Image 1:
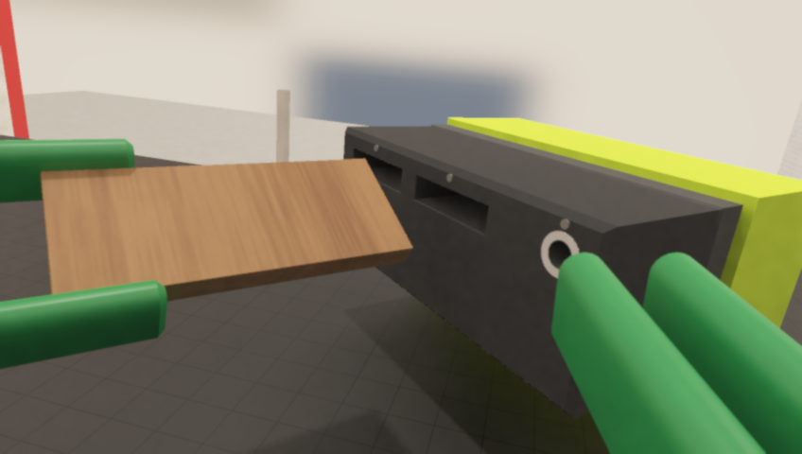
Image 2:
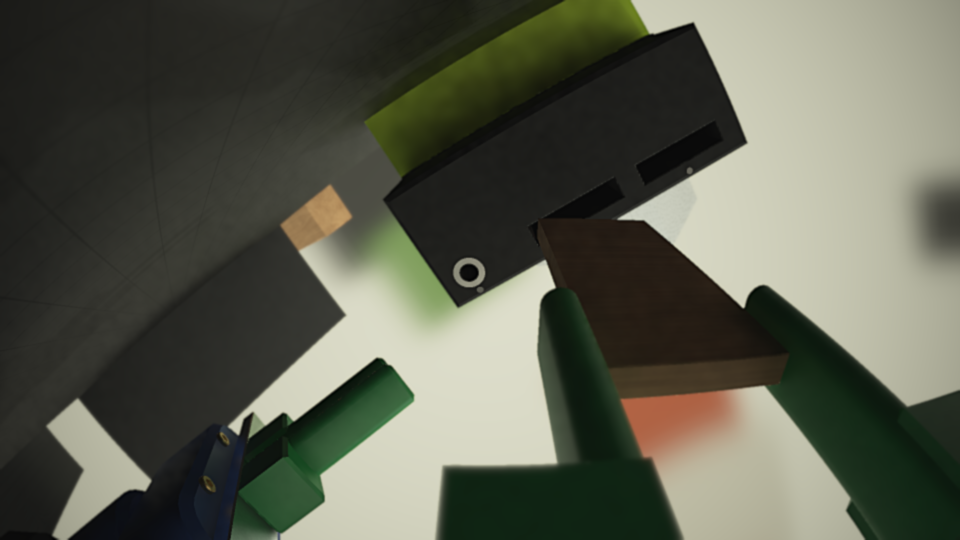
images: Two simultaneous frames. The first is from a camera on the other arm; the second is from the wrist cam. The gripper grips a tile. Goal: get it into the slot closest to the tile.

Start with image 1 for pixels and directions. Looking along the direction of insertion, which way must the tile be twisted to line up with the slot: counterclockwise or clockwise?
counterclockwise
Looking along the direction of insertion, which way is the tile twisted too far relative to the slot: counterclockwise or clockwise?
clockwise
